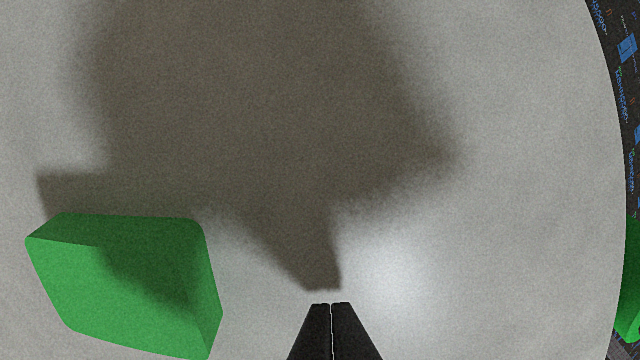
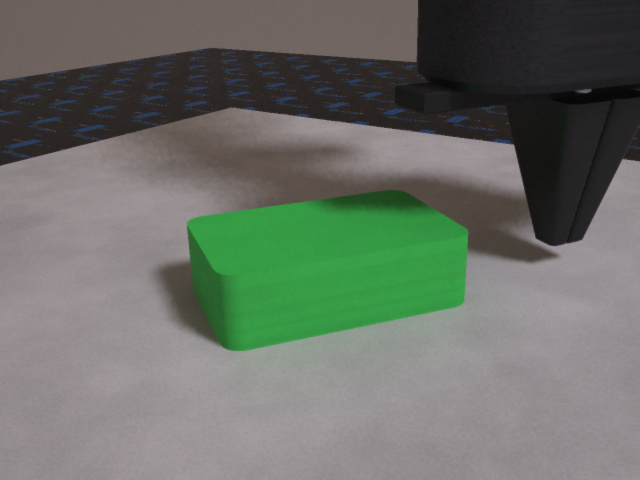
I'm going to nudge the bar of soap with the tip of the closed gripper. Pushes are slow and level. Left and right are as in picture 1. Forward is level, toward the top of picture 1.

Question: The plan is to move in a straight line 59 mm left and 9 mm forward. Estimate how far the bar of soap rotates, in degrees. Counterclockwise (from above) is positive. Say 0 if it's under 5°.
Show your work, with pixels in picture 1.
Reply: The push goes from [330, 310] to [176, 285].
In picture 1, it goes mostly left.
The center of mass is at [118, 284]. Projected to the push's height, it's at [122, 279].
The push's line passes through the center of mass.
Pushing left, through the center of mass, slides it with almost no turn.
Answer: 0
